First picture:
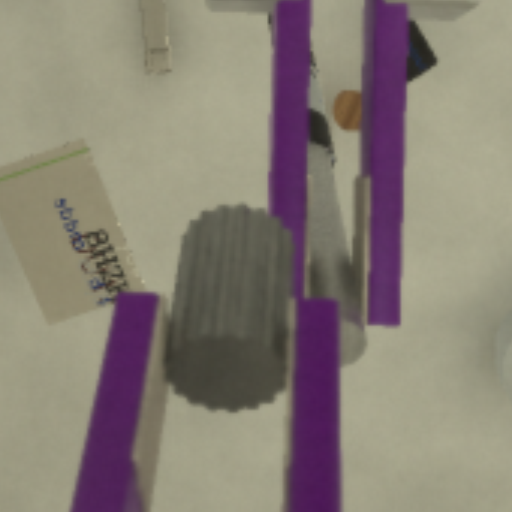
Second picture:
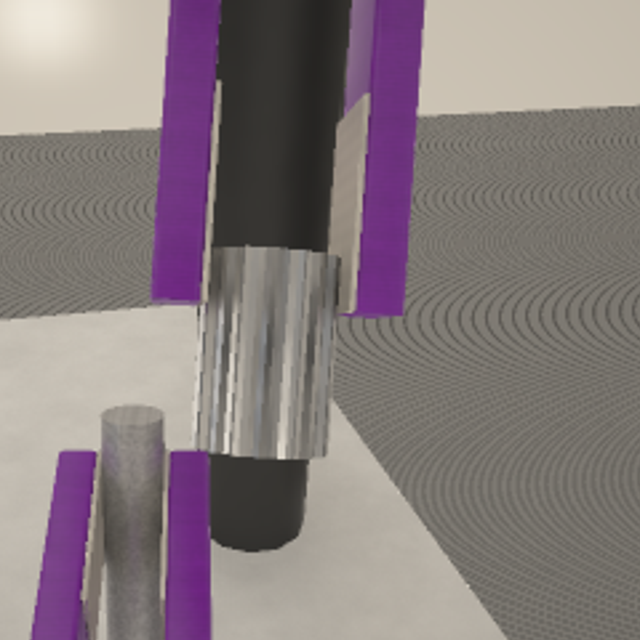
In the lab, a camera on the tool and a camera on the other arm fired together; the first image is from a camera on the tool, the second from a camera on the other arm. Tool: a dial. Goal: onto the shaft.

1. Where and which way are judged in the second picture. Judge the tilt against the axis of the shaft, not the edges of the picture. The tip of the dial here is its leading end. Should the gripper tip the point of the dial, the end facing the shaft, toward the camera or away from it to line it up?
Away from it
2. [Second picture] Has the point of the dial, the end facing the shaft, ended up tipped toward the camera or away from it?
Toward the camera
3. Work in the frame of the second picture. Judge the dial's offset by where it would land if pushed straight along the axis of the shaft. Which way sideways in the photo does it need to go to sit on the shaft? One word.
left
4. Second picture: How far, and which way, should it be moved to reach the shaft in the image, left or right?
15 mm left
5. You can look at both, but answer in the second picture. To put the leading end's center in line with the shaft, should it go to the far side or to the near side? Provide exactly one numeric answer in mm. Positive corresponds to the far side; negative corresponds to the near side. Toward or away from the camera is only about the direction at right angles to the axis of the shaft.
18
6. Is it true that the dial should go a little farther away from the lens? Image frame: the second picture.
Yes
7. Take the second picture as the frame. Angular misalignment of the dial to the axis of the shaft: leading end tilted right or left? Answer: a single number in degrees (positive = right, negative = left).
-4
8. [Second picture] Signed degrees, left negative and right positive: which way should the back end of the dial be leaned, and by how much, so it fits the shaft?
-4°
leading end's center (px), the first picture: (238, 244)
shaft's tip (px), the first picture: (338, 344)
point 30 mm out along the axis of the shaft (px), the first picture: (362, 496)
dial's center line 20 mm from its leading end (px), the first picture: (227, 362)
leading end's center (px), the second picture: (258, 449)
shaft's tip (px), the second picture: (132, 414)
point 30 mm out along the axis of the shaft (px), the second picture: (128, 185)
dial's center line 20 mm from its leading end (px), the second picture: (270, 271)
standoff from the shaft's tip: 2 mm
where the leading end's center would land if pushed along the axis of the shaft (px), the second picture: (258, 466)
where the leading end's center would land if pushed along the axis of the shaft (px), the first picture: (238, 236)
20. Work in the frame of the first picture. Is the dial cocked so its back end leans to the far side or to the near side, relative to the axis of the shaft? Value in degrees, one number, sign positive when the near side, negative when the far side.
-13
